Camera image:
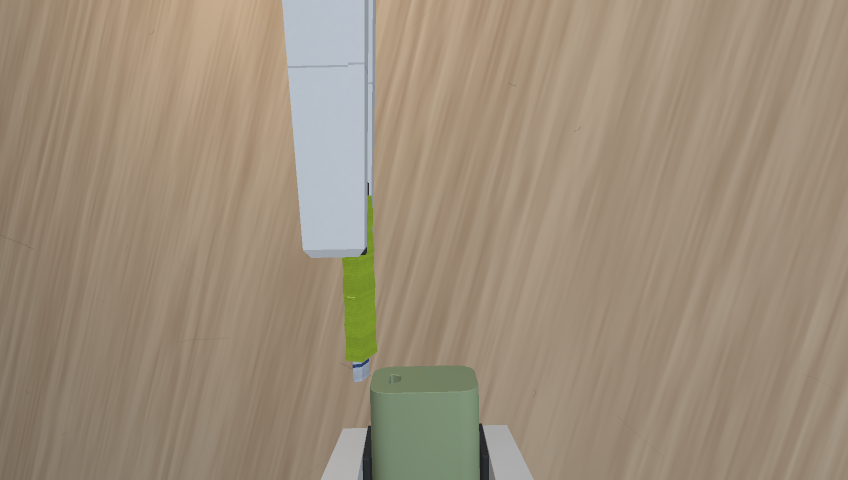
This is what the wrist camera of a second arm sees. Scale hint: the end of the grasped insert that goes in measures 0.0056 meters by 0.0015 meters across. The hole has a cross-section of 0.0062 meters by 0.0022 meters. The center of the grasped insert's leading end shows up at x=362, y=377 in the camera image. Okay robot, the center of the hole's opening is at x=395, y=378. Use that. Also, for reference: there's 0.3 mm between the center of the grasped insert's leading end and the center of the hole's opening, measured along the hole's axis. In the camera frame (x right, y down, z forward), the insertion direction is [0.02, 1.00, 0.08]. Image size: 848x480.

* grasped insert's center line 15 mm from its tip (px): x=360, y=307
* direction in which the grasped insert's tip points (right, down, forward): [0.02, 0.99, 0.15]
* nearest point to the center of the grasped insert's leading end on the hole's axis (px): x=395, y=376
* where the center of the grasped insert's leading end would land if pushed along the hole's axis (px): x=362, y=379
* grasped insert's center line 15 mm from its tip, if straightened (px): x=360, y=306

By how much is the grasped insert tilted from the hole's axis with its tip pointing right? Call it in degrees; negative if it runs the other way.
0

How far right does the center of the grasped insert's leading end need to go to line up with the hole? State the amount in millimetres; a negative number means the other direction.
+6.7

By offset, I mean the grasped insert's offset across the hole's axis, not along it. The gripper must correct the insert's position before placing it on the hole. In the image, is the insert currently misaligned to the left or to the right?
To the left

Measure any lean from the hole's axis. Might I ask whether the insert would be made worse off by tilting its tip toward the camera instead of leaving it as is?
No

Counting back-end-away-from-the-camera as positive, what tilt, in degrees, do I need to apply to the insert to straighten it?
4 degrees

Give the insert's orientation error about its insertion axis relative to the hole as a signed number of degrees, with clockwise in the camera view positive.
22°

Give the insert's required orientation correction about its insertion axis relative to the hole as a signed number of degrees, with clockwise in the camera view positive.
-22°
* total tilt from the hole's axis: 4°
